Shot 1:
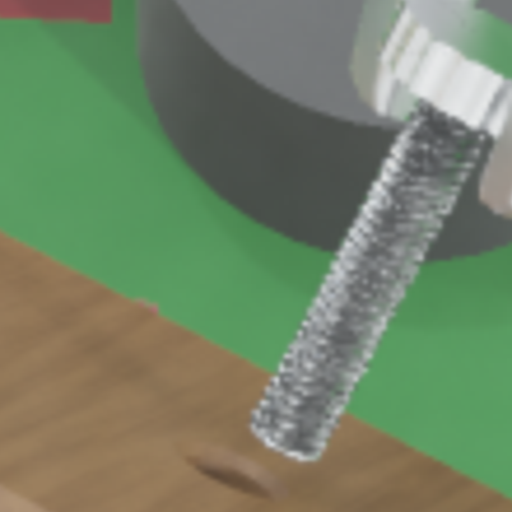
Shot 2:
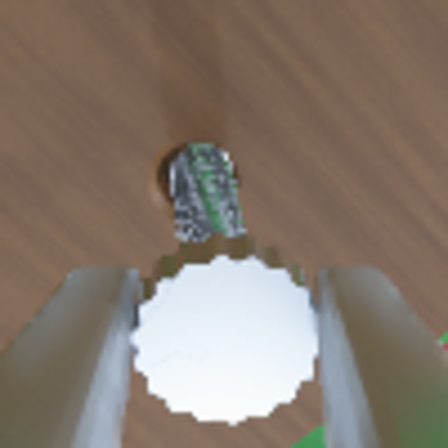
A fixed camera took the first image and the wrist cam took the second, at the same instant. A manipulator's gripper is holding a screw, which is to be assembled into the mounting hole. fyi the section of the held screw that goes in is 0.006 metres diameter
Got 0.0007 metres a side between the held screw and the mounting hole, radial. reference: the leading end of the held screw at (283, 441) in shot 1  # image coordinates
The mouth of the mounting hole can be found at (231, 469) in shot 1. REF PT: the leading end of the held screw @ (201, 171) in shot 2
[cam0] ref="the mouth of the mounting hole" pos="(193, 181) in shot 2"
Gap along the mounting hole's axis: 3.3 mm
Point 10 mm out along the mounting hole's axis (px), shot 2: (189, 223)
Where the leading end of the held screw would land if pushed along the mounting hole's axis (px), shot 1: (265, 481)
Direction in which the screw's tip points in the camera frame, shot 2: [-0.09, -0.46, 0.88]
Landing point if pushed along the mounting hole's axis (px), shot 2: (202, 158)
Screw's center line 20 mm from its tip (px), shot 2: (215, 262)
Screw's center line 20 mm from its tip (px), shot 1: (405, 209)
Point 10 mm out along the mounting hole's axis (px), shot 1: (286, 349)
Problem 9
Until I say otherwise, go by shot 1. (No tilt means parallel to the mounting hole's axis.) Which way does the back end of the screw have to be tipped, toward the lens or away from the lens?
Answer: Away from the lens
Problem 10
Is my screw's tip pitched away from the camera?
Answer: Yes.
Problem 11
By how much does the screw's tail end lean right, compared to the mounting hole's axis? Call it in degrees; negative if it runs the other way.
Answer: 3
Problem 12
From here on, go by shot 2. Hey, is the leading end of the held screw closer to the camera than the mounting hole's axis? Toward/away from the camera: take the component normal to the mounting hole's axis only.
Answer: Yes
